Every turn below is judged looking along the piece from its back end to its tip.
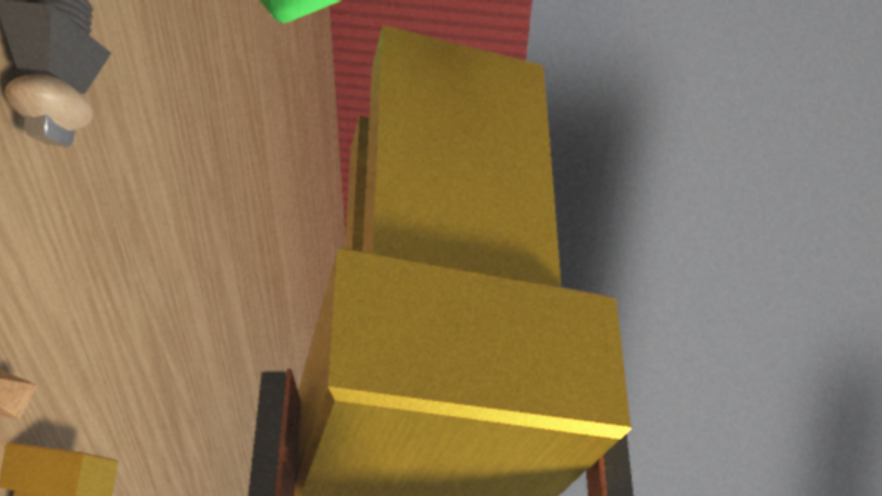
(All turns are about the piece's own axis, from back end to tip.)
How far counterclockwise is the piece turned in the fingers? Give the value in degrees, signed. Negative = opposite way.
-16
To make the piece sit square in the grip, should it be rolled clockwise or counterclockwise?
counterclockwise
